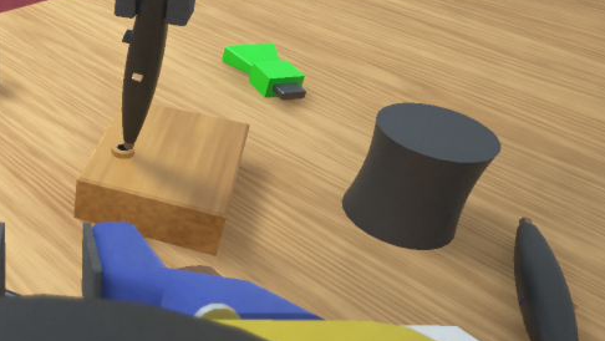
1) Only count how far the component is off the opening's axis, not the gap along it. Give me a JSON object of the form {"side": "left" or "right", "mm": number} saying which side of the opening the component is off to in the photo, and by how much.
{"side": "right", "mm": 2.0}
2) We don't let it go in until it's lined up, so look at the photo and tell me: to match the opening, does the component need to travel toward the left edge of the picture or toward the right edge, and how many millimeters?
Toward the left edge, 2.0 mm
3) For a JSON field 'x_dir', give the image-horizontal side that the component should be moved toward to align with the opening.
left
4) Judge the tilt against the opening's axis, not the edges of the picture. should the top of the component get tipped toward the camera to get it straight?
no
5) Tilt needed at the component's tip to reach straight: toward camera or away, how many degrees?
Toward, 17°
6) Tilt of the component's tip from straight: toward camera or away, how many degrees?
Away, 17°
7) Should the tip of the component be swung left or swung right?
It should be swung right.
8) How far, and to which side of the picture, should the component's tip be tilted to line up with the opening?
2° to the right
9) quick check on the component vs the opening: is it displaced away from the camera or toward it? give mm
toward the camera, 1.5 mm
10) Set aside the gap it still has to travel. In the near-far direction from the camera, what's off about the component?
It's too near the camera.
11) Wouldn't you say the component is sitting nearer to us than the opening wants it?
Yes
